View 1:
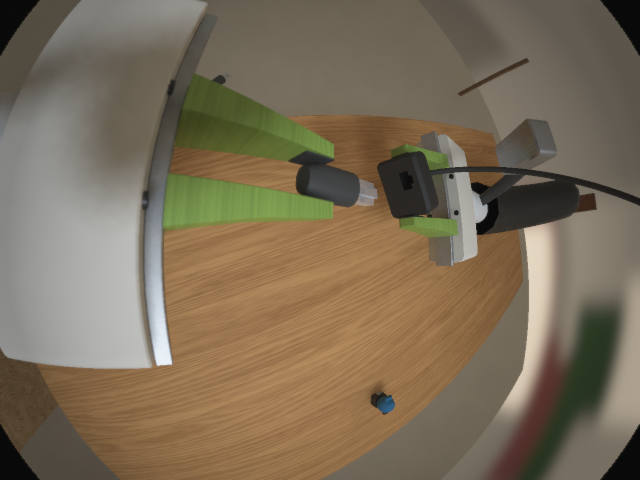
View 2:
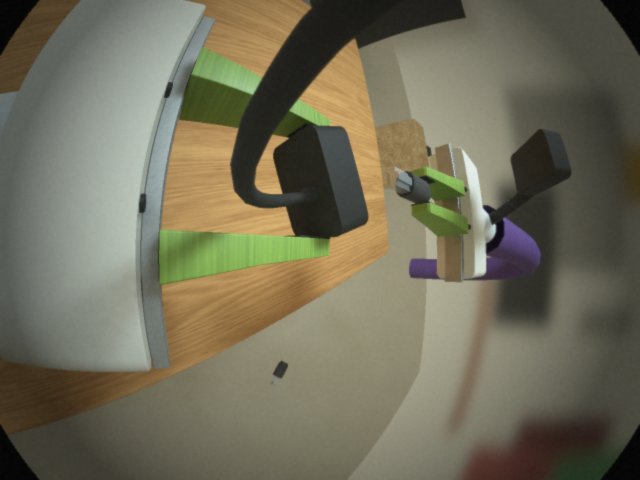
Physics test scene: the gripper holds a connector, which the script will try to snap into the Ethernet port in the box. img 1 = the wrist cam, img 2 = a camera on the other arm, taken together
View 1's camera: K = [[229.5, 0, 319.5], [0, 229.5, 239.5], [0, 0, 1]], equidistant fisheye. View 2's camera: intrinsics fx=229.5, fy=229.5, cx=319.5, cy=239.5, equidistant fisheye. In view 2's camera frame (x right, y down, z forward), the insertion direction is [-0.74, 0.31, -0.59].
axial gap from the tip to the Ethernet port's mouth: 41.0 mm
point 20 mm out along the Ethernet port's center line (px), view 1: [390, 186]
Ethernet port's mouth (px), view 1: [405, 180]
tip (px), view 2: [390, 176]
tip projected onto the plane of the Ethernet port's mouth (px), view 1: [404, 181]
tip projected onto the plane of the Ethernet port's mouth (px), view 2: [342, 187]
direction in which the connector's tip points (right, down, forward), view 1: [0.79, 0.03, 0.61]
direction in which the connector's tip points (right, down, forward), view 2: [-0.79, -0.09, -0.60]
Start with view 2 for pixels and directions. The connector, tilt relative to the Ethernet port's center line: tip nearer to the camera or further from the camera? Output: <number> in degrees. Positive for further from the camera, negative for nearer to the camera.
2
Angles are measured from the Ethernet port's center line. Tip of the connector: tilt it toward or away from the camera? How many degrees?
Toward, 2°
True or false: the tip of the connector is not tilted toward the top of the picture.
False
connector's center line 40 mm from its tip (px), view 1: [307, 180]
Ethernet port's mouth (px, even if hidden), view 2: [343, 187]
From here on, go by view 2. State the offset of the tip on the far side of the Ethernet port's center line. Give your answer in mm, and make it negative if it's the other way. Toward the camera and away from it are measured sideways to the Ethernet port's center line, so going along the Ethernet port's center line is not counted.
0.8
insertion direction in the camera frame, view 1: [0.73, -0.37, 0.57]
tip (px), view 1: [369, 195]
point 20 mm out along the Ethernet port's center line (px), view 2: [370, 181]
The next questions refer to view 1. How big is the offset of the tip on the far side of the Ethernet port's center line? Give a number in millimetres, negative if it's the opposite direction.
0.8
